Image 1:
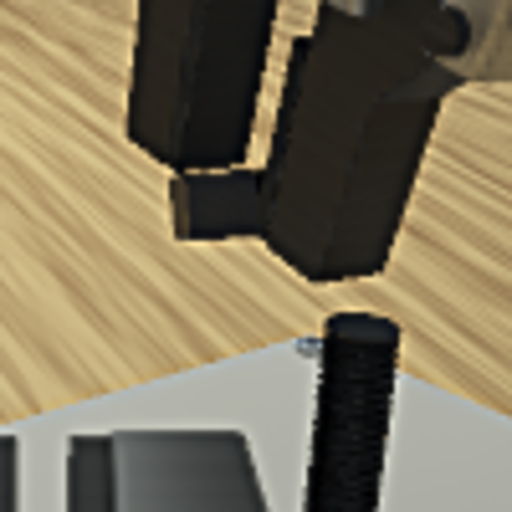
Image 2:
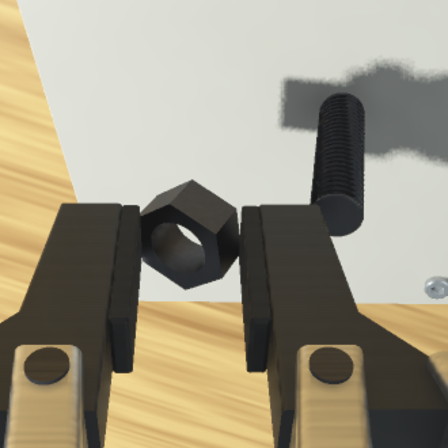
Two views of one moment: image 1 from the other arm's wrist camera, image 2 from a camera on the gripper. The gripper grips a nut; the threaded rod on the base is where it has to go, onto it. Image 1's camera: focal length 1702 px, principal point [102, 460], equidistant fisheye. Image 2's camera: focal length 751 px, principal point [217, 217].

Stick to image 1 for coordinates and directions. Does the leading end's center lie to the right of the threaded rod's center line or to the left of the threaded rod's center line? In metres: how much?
left, 0.0133 m
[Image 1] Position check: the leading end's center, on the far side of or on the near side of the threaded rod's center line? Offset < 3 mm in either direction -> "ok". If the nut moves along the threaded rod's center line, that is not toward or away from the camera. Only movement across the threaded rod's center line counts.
far side
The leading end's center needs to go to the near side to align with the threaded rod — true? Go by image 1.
yes
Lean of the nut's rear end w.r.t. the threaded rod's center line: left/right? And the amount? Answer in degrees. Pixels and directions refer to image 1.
left, 11°
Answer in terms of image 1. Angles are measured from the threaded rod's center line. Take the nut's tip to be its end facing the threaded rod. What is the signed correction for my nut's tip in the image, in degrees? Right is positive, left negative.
-11°
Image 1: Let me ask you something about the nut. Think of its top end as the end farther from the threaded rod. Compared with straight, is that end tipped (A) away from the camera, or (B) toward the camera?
A
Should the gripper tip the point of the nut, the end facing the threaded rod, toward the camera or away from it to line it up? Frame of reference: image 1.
Away from it
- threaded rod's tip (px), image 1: [363, 324]
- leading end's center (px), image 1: [240, 234]
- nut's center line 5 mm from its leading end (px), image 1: [236, 187]
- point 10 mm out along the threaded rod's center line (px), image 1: [374, 227]
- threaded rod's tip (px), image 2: [336, 217]
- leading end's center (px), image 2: [200, 222]
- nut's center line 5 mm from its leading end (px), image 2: [183, 241]
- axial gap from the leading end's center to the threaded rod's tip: 0.0035 m
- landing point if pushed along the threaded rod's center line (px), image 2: [204, 207]
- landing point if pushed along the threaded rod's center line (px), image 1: [238, 266]
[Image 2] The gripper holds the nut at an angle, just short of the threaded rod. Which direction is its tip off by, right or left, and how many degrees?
Right, 17 degrees
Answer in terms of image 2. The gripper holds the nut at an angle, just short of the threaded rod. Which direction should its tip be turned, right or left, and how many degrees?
Left, 17 degrees
